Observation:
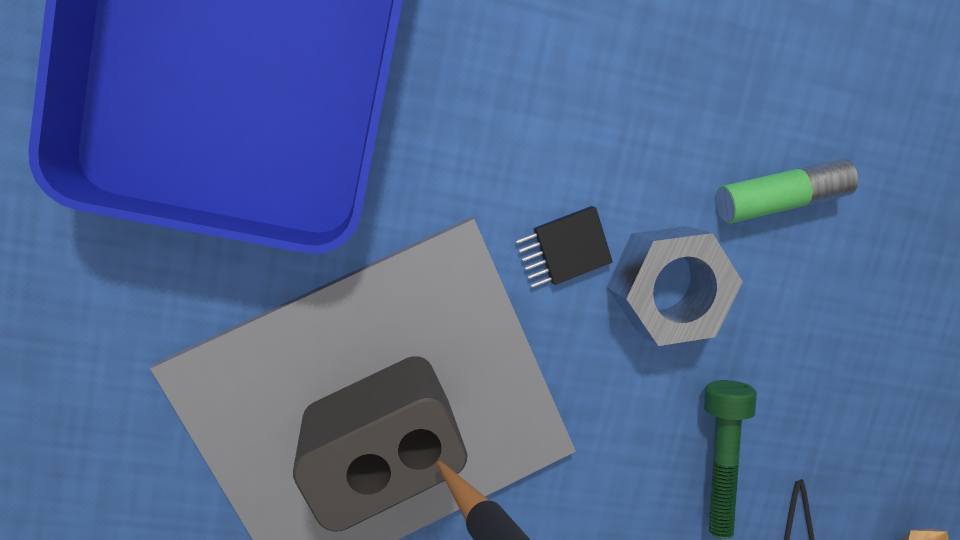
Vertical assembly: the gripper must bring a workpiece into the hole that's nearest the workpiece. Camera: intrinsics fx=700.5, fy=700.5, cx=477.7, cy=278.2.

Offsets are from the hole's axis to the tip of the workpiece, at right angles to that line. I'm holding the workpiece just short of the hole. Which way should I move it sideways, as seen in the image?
Left.
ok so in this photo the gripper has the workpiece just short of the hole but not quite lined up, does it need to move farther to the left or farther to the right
farther to the left
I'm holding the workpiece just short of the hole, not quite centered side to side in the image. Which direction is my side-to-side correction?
Leftward.
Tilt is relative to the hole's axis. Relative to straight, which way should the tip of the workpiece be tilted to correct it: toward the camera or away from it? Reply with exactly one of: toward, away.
toward
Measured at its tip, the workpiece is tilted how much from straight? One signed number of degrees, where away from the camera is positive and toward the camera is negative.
+5°
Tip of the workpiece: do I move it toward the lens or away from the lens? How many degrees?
Toward the lens, 5°
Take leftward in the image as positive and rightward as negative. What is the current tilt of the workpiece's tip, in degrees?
10°
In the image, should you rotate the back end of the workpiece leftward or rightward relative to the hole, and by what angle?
Leftward, 10°
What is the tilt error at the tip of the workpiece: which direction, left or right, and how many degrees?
Left, 10°
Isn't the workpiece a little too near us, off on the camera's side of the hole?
No
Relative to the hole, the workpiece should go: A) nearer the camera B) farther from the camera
A
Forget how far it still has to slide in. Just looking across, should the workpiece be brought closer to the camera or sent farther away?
closer
